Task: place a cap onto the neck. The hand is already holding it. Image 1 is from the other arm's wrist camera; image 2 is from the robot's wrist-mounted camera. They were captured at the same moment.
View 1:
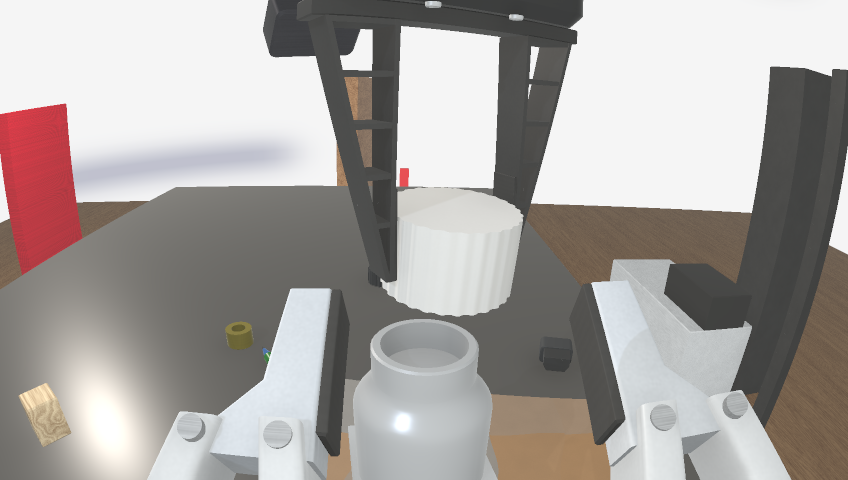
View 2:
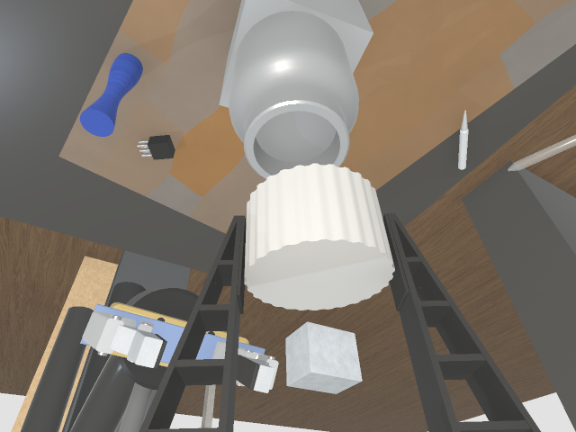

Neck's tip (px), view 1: [424, 343]
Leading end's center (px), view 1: [445, 281]
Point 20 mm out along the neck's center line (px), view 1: [426, 300]
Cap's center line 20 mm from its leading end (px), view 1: [451, 233]
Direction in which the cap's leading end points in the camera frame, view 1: [-0.08, 0.92, 0.38]
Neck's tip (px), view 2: [296, 149]
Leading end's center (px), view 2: [311, 210]
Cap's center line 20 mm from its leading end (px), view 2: [316, 254]
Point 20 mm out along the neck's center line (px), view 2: [299, 180]
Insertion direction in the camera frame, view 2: [-0.02, -0.74, 0.68]
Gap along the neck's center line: 30 mm
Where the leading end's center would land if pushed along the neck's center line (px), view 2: [306, 161]
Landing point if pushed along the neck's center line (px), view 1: [442, 347]

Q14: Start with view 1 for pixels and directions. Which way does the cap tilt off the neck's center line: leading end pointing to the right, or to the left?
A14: Left

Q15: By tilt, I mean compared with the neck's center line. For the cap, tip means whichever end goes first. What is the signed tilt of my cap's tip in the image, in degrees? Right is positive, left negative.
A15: -3.4°

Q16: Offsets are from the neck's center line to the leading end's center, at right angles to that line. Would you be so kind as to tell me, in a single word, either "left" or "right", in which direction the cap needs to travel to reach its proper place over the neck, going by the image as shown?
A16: left

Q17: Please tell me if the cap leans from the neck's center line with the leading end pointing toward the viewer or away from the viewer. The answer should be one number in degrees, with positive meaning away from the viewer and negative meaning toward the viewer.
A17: +3.9

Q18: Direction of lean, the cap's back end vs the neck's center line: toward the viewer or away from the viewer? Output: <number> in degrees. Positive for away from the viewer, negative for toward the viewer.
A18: -3.9

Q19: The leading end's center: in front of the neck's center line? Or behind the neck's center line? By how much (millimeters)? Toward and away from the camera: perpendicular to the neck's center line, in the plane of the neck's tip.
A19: 3 mm in front

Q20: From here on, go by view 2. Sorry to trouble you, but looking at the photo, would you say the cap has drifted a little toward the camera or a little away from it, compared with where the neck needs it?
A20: away

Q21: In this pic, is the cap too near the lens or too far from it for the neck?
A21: Too far
